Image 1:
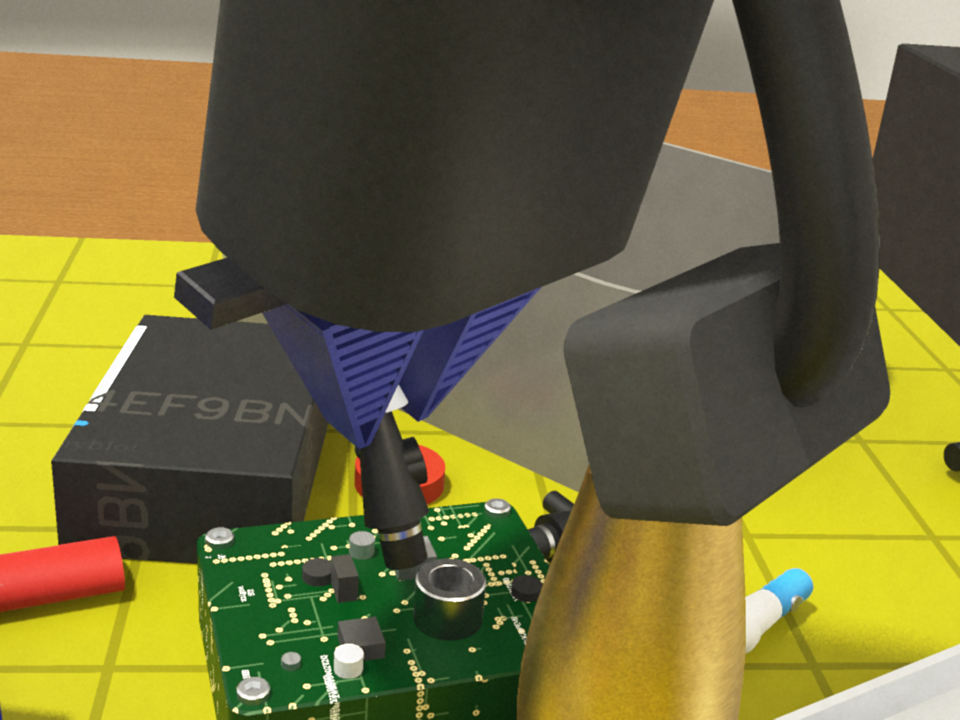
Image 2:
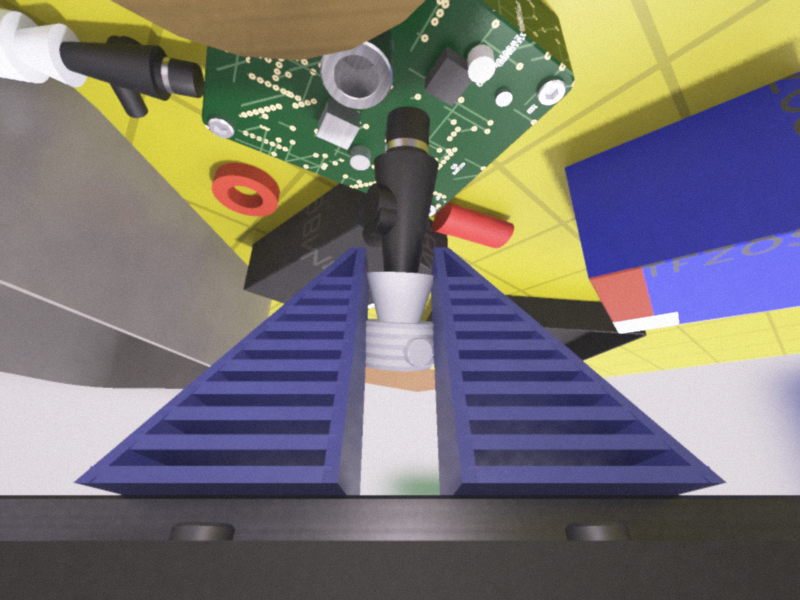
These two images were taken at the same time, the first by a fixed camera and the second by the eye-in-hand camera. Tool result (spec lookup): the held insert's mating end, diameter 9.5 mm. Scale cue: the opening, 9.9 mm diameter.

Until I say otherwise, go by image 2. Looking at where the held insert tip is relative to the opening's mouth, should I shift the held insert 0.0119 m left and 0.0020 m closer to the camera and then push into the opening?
Not yet. Swing the held insert's rear end 23° closer to the camera, pivoting on its leading end. Then make that move, and push it straight in.
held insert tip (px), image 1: (406, 562)
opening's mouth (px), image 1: (451, 578)
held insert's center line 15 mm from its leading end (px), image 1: (392, 496)
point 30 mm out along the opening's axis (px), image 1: (460, 464)
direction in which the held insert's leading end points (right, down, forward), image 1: [0.20, 0.97, 0.15]
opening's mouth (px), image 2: (356, 78)
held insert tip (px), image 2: (408, 117)
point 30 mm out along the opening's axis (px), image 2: (345, 185)
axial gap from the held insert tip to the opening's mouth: 0.0082 m
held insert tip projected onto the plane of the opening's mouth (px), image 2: (408, 92)
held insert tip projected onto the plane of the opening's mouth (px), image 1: (404, 592)
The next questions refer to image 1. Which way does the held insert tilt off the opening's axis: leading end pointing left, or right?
right
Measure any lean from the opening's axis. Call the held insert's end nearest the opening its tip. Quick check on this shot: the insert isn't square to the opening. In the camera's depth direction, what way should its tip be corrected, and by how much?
Away from the camera, 17°
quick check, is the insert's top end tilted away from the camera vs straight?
yes
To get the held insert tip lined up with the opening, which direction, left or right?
right
